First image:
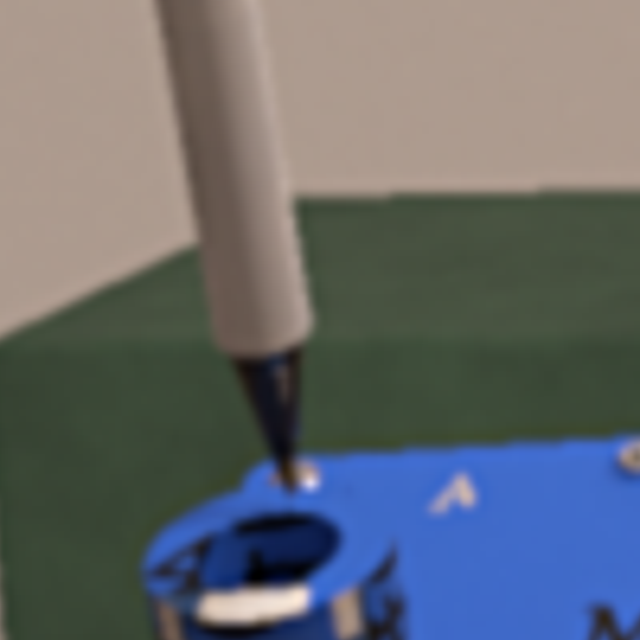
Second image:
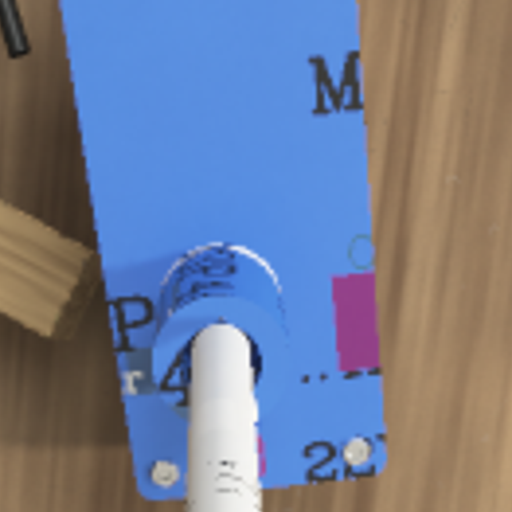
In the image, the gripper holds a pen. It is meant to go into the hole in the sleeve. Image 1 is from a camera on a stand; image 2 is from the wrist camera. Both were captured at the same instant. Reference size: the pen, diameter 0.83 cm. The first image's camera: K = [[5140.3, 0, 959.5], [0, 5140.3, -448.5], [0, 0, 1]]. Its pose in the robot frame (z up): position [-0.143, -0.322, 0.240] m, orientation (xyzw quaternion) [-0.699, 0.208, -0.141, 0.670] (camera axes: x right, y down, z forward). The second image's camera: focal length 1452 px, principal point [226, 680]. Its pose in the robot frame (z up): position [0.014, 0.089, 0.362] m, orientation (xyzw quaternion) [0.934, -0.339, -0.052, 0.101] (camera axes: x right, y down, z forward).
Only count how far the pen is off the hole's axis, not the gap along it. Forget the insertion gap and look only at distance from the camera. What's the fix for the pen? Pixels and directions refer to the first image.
Move it toward the camera.

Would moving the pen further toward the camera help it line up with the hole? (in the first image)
Yes

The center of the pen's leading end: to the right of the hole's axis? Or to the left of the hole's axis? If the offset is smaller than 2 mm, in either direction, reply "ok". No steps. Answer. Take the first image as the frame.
Right

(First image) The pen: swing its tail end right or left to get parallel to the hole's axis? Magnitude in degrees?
0°

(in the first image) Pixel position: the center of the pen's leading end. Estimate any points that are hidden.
[291, 494]

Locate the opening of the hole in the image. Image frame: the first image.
[269, 550]

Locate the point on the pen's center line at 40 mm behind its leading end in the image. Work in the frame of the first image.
[220, 85]

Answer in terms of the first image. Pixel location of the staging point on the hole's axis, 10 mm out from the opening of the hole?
[251, 449]

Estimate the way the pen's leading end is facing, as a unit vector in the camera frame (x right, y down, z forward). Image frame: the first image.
[0.10, 0.93, 0.36]

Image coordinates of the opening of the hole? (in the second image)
[221, 364]

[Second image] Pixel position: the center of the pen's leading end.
[220, 319]

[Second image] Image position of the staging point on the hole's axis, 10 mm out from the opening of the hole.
[221, 385]

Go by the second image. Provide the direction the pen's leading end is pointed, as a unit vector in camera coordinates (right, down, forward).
[-0.01, -0.50, 0.86]

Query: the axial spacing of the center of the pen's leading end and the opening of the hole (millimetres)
1.0 mm

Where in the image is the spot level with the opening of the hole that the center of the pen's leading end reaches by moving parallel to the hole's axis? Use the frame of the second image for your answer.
[220, 317]

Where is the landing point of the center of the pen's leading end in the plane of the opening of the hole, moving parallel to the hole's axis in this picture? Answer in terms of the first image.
[293, 503]

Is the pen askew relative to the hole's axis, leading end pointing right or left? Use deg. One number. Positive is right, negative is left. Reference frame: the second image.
0
